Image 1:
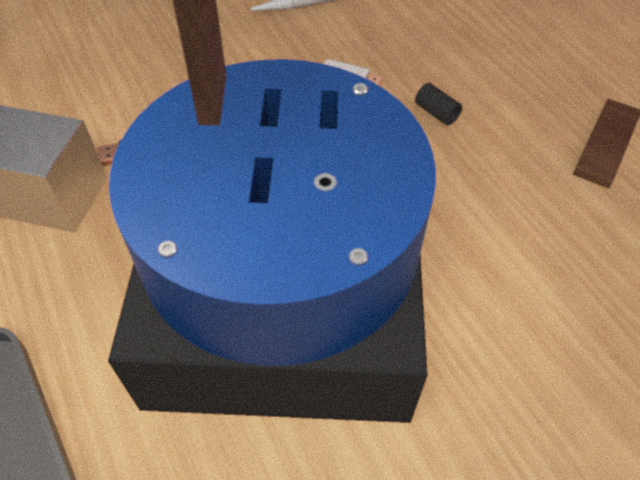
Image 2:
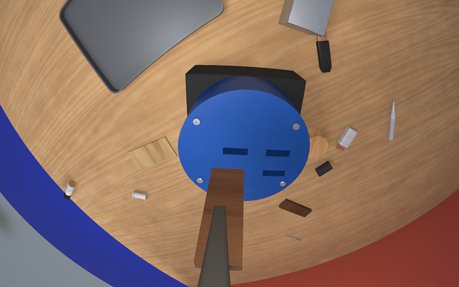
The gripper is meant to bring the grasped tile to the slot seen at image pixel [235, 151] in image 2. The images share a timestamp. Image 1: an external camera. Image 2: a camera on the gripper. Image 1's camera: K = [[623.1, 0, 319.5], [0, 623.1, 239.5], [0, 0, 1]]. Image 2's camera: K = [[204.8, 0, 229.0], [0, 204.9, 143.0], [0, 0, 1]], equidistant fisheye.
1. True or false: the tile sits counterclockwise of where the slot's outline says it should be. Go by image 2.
True.
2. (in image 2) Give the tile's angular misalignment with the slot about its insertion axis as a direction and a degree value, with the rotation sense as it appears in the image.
anticlockwise 2.3 deg
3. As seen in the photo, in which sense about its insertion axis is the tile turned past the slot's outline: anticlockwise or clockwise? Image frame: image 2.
anticlockwise
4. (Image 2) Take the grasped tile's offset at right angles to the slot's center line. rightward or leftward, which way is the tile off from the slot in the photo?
leftward
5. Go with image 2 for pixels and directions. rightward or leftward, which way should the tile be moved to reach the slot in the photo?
rightward
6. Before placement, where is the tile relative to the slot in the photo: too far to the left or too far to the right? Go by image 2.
It's too far to the left.
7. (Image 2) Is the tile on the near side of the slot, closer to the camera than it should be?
Yes
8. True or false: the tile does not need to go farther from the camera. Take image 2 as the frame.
False
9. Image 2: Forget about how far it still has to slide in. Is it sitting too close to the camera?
Yes
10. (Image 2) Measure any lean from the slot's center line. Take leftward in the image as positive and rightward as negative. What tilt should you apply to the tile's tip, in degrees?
1.7°
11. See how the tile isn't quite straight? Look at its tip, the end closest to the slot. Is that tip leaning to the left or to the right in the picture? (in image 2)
Right
